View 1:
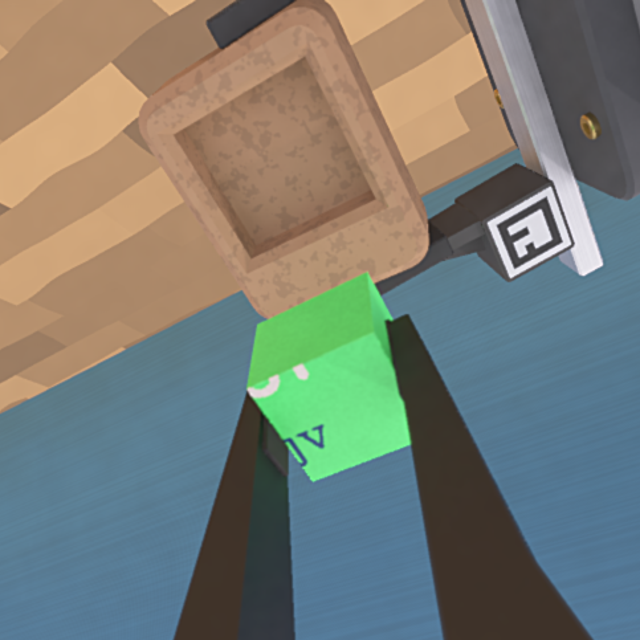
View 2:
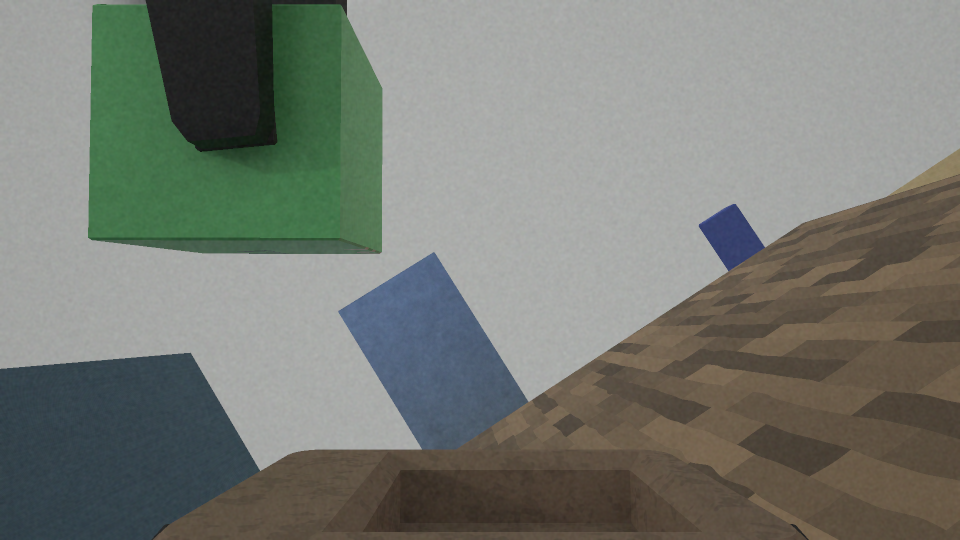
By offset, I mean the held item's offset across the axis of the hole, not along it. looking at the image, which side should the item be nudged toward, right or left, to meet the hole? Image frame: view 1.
left

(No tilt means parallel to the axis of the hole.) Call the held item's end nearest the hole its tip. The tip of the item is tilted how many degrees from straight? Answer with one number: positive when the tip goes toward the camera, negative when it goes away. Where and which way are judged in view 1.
-4°

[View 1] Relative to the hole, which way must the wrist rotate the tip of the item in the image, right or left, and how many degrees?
Right, 4 degrees

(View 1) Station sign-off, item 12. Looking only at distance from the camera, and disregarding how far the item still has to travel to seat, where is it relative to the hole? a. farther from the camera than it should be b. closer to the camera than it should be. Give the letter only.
a

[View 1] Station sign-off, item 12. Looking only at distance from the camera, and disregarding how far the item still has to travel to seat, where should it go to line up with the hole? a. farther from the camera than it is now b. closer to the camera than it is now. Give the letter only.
b
